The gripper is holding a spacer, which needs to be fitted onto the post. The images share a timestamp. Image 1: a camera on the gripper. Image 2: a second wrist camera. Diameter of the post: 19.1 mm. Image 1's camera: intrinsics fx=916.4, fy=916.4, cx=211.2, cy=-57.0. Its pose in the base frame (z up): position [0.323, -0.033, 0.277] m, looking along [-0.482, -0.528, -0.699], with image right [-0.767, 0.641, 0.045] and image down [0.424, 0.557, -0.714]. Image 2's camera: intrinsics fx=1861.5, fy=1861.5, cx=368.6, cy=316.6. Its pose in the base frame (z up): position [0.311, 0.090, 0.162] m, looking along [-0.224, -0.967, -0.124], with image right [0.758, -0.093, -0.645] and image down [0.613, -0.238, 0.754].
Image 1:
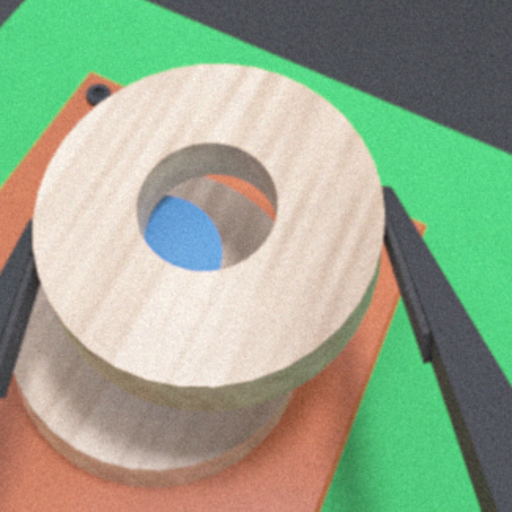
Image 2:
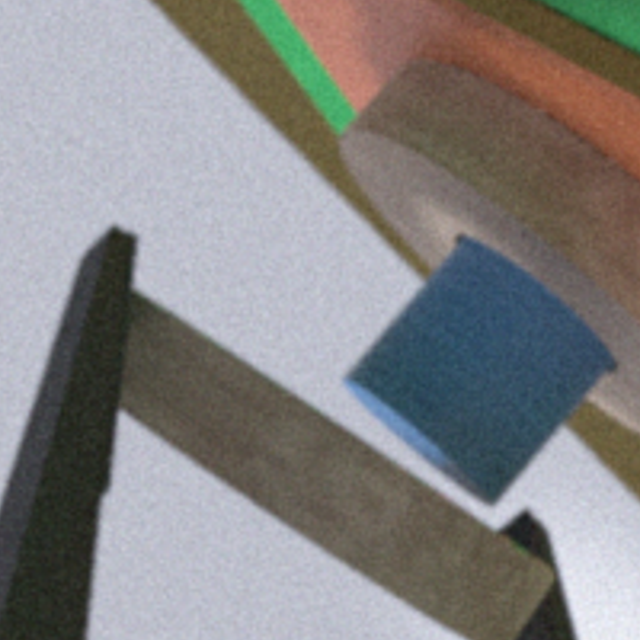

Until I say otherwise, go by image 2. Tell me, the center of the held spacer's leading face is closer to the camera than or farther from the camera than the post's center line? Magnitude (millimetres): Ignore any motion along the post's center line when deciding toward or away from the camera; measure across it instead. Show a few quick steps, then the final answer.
Image 2: leading end at (334, 424), post at (417, 443)
Image 1: leading end at (212, 234), post at (159, 251)
Let g be the gap along the axis, d the offset away from image 2's camera, and s the offset to the right in image 2
s ≈ -7.2 mm
In image 2 it looks 3.7 mm out along the axis: 1.0 g + 0.09 d = 3.7
In image 1 it looks 2.2 mm out along the axis: 0.45 g + 0.79 d - 0.41 s = 2.2
Solving: g = 4.0 mm, d = -3.2 mm
So: 3.2 mm closer

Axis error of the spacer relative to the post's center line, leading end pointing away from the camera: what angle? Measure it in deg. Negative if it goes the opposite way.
-3

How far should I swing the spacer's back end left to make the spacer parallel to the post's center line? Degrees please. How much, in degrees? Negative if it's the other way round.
6
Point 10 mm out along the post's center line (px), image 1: (159, 218)
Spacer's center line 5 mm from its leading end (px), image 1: (209, 218)
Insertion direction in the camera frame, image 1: [-0.04, 0.71, 0.70]
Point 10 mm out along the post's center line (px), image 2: (350, 523)
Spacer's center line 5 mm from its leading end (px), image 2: (304, 468)
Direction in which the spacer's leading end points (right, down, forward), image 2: [0.56, -0.83, 0.07]
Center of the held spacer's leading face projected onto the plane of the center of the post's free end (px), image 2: (362, 392)
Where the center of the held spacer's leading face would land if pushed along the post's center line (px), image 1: (210, 247)
